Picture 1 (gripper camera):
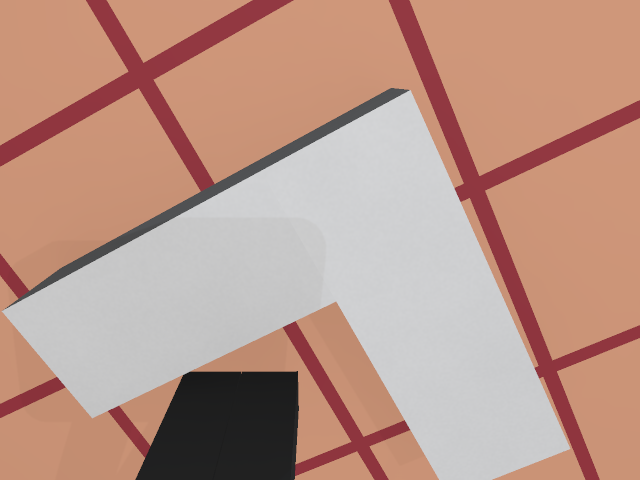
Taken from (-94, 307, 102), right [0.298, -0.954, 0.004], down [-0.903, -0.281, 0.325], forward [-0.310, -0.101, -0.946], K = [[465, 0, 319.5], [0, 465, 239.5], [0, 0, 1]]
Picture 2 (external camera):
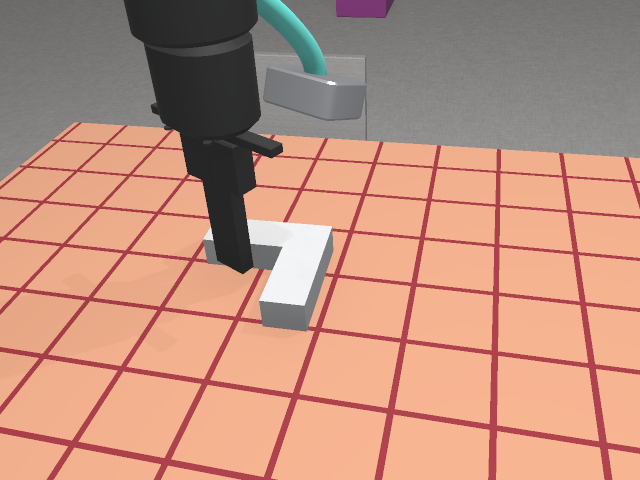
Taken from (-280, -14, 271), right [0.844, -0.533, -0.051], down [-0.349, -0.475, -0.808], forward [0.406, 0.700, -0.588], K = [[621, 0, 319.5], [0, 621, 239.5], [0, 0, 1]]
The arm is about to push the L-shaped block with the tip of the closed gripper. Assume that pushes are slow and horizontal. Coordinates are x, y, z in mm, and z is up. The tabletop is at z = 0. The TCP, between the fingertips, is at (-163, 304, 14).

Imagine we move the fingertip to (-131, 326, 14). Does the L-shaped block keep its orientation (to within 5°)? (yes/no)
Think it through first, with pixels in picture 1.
The push goes from (242, 390) to (174, 234).
In picture 1, it goes mostly up.
The center of mass is at (325, 293). Projected to the push's height, it's at (325, 299).
The push's line passes left of the center of mass.
Pushing up, left of the center of mass, turns it clockwise.
Answer: no

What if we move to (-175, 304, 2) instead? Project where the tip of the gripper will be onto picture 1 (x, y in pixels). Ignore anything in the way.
(237, 400)
